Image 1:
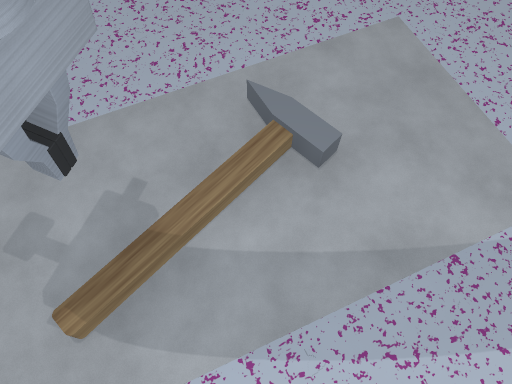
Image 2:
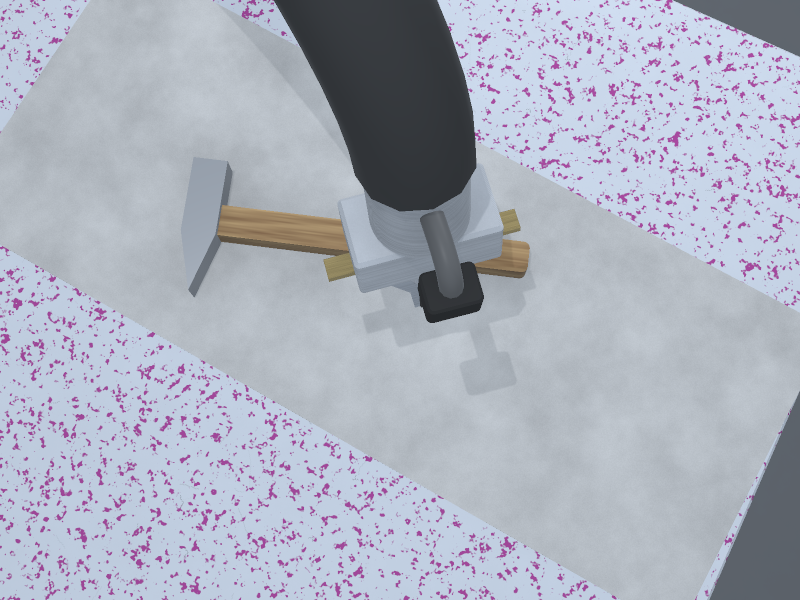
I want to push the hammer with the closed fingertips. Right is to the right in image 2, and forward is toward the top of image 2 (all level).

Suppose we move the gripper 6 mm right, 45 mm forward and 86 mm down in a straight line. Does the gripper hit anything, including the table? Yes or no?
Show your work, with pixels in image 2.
Path of the gripper's tip: (425, 291) to (431, 259)
Height above the table: 96 mm to 10 mm
After 84 mm, a finger hits the hammer at (425, 251).
Answer: Yes
